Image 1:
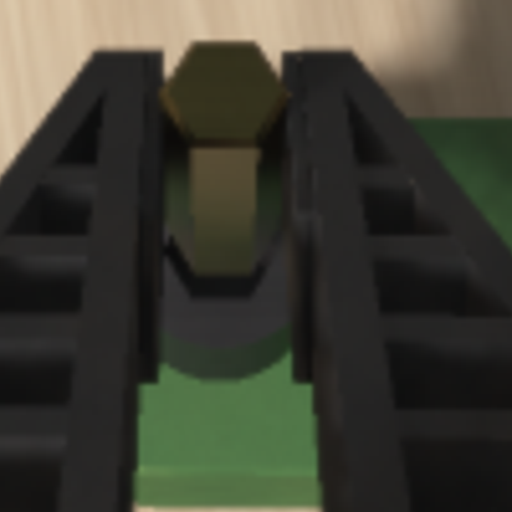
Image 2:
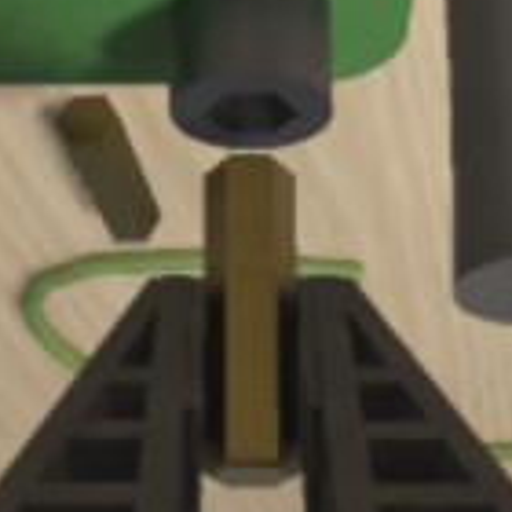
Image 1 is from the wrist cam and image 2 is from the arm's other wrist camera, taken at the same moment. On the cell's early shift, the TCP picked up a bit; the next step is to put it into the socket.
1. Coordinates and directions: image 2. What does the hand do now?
It's lined up and straight, so guide it straight in.
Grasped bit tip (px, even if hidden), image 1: (223, 228)
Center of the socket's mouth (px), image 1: (220, 250)
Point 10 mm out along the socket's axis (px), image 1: (220, 216)
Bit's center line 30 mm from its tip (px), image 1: (224, 108)
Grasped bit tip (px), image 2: (249, 169)
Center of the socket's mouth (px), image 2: (251, 113)
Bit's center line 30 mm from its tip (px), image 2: (251, 442)
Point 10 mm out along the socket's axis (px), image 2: (251, 197)
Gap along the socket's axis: 6.7 mm
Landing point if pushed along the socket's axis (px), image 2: (249, 113)
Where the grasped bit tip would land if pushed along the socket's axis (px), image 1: (222, 250)
